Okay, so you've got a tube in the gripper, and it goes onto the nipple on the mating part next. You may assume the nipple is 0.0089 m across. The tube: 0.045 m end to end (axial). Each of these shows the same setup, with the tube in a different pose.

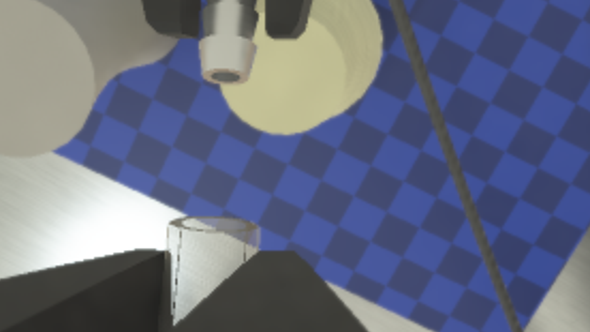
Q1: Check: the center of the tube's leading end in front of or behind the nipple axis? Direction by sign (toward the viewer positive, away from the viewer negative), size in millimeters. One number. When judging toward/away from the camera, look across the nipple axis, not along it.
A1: 0
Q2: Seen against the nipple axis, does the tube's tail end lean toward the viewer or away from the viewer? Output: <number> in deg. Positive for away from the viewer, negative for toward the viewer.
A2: 0.0
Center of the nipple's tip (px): [225, 77]

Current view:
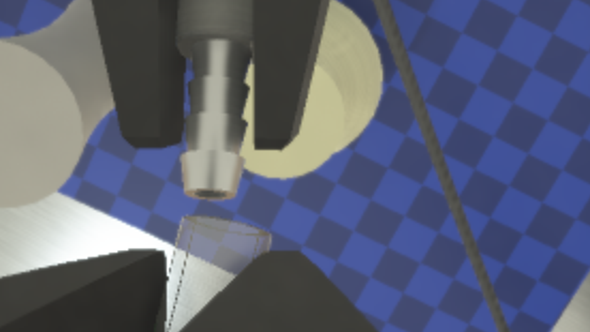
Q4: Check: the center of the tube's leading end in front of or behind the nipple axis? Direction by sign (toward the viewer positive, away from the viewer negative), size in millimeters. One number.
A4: -5
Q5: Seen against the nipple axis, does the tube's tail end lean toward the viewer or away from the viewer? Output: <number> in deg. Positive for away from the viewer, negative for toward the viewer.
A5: 2.3
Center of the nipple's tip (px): [210, 194]

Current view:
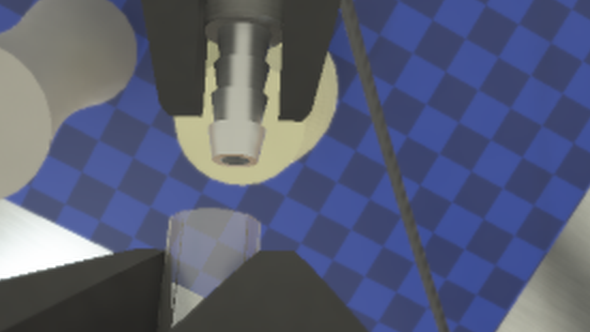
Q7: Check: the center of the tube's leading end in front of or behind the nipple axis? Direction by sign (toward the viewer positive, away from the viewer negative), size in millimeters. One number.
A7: 3
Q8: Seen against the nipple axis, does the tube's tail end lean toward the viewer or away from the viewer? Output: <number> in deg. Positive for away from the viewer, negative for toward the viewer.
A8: -4.7
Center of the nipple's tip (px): [235, 160]
